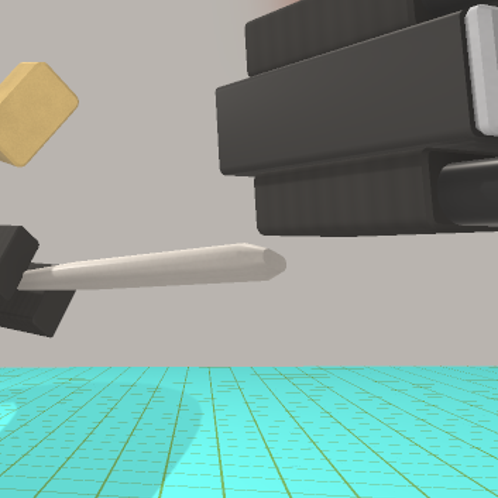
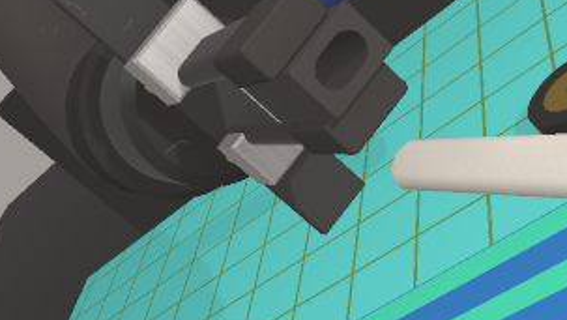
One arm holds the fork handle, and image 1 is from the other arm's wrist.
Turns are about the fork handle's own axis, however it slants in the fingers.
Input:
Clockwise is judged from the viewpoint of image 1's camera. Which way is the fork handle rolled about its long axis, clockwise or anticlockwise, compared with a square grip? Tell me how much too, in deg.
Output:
12° anticlockwise
